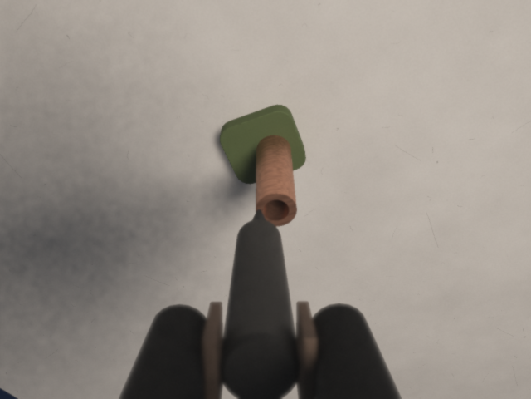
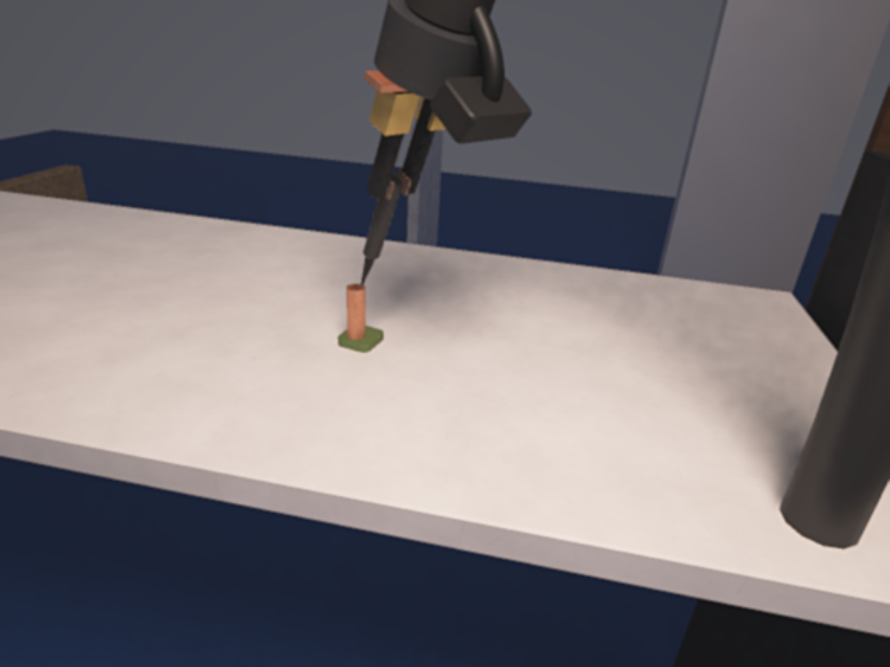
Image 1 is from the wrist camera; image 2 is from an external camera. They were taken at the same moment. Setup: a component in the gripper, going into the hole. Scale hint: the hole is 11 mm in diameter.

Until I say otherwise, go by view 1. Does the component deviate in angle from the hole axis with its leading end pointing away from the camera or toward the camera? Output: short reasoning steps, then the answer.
If it were straight, the component would be seen about 37° from end-on
It's seen about 15° from end-on
Its tail end leans 37 - 15 = 22° toward the camera, so its leading end points away from the camera
Final answer: Away
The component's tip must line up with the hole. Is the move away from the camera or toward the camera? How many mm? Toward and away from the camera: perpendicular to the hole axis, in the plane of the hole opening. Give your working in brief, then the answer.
View 1: leading end at (258, 211), hole at (276, 210)
View 2: leading end at (361, 284), hole at (355, 287)
Let g be the gap along the axis, d the offset away from view 1's camera, and s the offset to the right in view 1
s ≈ -7.3 mm
In view 1 it looks 0.3 mm out along the axis: 0.6 g + 0.8 d + 0.02 s = 0.3
In view 2 it looks 2.4 mm out along the axis: 0.92 g + 0.31 d - 0.25 s = 2.4
Solving: g = 0.6 mm, d = 0.1 mm
Final answer: 0.1 mm toward
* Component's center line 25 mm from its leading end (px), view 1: (259, 229)
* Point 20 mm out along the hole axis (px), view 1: (277, 241)
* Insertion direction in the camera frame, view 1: [0.00, -0.59, 0.81]
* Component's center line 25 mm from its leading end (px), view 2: (368, 264)
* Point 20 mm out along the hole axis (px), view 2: (355, 267)
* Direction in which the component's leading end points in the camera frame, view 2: [-0.32, 0.69, 0.65]
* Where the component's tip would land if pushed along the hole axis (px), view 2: (361, 285)
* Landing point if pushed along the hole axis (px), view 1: (258, 211)
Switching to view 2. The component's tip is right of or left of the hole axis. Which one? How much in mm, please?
5.5 mm right
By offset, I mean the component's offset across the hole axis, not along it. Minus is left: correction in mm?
-5.5 mm
